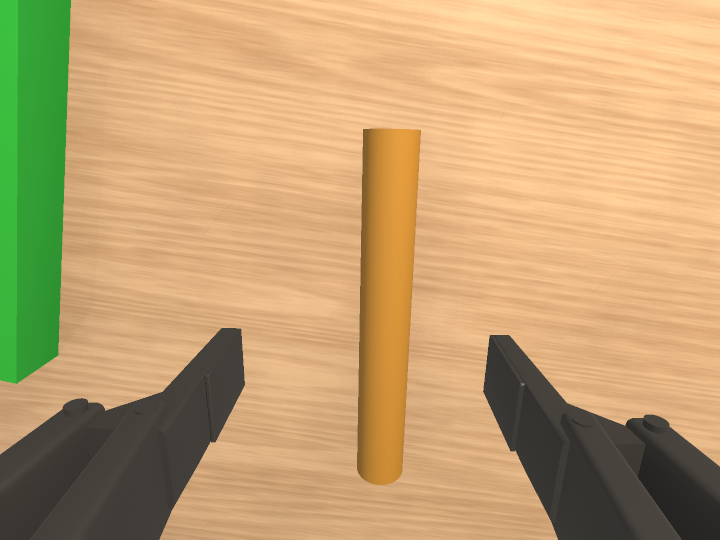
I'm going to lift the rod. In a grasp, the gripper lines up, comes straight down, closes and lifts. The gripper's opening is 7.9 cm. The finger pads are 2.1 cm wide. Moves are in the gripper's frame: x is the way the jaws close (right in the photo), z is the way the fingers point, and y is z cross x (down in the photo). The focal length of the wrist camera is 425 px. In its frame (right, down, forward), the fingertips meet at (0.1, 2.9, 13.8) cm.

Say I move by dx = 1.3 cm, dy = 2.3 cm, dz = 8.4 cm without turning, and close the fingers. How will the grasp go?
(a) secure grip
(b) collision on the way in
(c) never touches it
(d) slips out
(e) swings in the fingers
a
